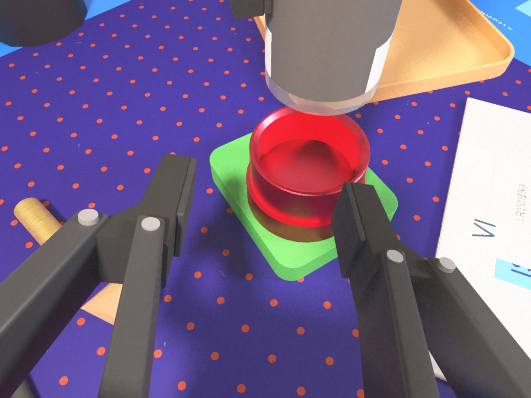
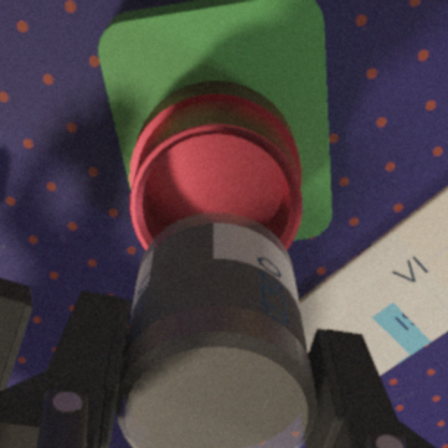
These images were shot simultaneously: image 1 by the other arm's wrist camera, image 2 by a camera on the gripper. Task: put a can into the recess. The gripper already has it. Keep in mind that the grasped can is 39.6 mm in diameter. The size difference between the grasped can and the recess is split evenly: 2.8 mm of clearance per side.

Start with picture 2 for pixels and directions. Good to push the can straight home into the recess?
Yes. It's lined up and straight, so push it straight in.
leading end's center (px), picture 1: [320, 80]
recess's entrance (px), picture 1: [309, 145]
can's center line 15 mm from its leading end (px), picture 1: [325, 43]
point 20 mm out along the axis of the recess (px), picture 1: [314, 111]
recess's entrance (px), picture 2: [216, 211]
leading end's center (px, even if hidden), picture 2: [216, 279]
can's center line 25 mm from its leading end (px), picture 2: [216, 335]
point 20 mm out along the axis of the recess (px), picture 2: [216, 242]
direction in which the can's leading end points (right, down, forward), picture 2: [-0.01, -0.61, 0.79]
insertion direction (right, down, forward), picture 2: [-0.01, -0.61, 0.79]
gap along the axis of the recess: 37.0 mm
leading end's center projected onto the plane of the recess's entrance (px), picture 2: [215, 215]
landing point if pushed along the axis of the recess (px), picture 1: [310, 148]
